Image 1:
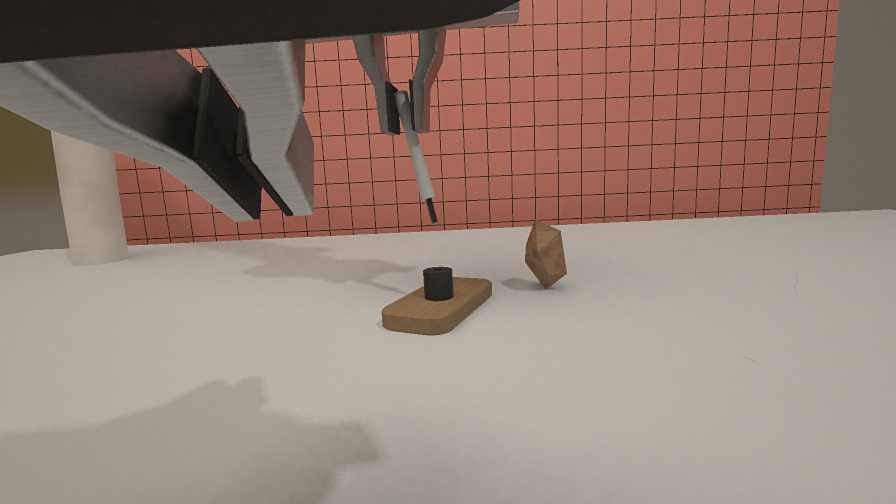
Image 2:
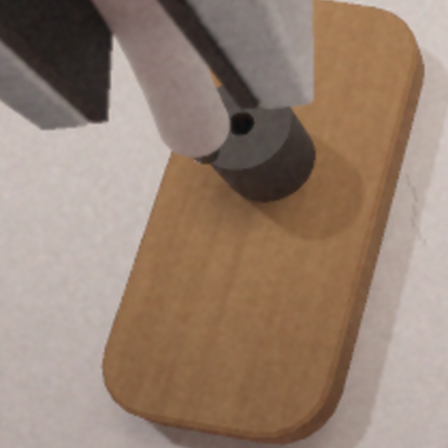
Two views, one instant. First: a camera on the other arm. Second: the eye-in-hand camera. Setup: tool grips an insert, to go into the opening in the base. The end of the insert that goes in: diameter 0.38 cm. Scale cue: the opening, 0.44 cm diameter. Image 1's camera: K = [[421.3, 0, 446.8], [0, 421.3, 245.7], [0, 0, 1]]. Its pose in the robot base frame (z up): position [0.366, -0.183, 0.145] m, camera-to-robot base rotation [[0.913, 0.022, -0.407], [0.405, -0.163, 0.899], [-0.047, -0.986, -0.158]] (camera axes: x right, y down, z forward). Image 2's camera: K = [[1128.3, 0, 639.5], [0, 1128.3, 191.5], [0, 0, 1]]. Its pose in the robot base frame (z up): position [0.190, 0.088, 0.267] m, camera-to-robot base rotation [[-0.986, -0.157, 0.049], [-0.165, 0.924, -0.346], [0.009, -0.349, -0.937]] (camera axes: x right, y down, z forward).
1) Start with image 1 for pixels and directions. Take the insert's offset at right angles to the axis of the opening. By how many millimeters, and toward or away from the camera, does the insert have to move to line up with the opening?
16 mm toward the camera.
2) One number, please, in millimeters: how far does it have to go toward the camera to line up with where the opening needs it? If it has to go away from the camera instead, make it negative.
+16 mm
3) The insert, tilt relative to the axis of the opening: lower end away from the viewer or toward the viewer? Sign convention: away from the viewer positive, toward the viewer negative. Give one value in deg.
-12
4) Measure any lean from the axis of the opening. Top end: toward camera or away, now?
away
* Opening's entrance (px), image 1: (437, 269)
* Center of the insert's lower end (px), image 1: (434, 223)
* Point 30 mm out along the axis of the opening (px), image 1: (434, 216)
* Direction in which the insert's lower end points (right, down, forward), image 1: [0.26, 0.97, -0.05]
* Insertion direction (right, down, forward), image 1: [0.05, 0.99, 0.16]
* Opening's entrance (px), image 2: (241, 123)
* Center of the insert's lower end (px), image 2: (205, 151)
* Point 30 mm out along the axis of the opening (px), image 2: (172, 37)
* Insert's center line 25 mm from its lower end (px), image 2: (184, 102)
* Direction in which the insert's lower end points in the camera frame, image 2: [-0.26, 0.20, 0.94]
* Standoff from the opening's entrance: 25 mm
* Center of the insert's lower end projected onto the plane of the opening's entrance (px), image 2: (258, 209)
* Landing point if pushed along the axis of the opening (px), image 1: (437, 264)
